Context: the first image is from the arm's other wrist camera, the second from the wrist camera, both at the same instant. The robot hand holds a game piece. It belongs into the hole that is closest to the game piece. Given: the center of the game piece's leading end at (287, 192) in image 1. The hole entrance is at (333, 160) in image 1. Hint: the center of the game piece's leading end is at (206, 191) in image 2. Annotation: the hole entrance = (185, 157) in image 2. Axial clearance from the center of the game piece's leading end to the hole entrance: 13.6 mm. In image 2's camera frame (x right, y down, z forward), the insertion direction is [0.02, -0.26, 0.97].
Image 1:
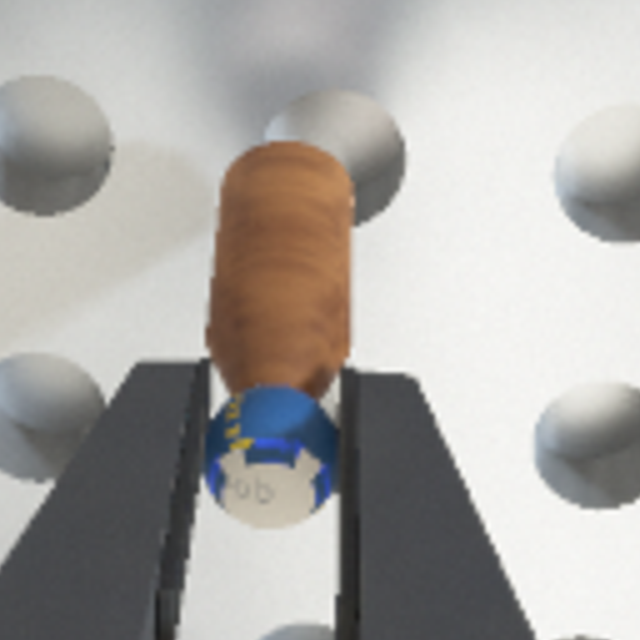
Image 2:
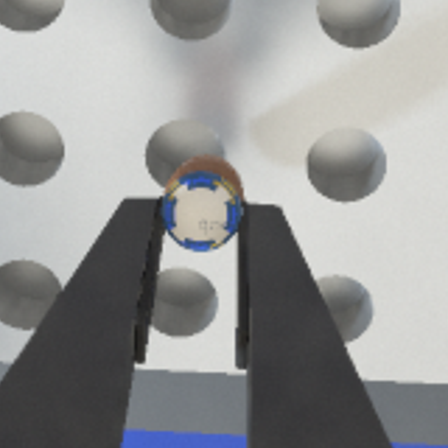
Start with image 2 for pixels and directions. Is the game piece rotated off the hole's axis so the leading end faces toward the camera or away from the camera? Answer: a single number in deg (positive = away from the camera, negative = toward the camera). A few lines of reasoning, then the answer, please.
Leading end at (206, 191)
30 mm back along its center line: (202, 207)
If it were straight, that would be at (200, 269)
The difference has a component of 57.2 px toward the camera
At about 6.06 px/mm, that's 57.2 / 6.06 = 9.4 mm
Its tail end leans asin(9.4 / 30) = 18° that way, so its leading end points away from the camera
Answer: +18
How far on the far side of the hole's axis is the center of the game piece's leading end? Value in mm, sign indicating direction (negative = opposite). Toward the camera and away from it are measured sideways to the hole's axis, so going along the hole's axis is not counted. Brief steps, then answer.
Image 2: leading end at (206, 191), hole at (185, 157)
Image 1: leading end at (287, 192), hole at (333, 160)
Let g be the gap along the axis, d the offset away from image 2's camera, and s the offset to the right in image 2
s ≈ 4.5 mm
In image 2 it looks 5.5 mm out along the axis: 0.37 g + 0.93 d - 0.03 s = 5.5
In image 1 it looks 3.2 mm out along the axis: 0.3 g - 0.95 d - 0.08 s = 3.2
Solving: g = 13.7 mm, d = 0.6 mm
Answer: +0.6
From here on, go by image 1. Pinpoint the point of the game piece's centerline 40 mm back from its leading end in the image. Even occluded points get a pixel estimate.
(269, 493)
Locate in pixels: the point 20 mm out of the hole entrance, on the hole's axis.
(332, 225)
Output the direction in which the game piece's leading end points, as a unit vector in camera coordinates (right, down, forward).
[0.03, -0.55, 0.83]
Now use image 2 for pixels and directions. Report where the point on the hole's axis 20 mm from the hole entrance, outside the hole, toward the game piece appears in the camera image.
(179, 199)
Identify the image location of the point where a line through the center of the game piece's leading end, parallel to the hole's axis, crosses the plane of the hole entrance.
(208, 162)
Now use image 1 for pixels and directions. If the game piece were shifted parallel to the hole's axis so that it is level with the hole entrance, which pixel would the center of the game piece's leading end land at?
(291, 150)
